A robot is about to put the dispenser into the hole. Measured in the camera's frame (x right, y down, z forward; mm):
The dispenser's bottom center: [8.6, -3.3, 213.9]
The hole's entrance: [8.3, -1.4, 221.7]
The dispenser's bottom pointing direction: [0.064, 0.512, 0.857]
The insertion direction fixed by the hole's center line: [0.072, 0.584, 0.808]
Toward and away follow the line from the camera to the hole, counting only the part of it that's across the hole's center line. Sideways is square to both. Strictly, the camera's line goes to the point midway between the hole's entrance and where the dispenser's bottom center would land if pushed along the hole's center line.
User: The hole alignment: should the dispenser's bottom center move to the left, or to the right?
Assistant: left
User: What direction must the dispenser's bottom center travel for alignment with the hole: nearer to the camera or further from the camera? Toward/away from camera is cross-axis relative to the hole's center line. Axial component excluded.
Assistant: further
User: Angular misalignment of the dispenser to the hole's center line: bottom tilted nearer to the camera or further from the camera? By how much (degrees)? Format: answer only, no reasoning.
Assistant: further, 5°
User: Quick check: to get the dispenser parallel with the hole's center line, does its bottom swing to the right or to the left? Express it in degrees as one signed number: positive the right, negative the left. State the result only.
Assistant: 0
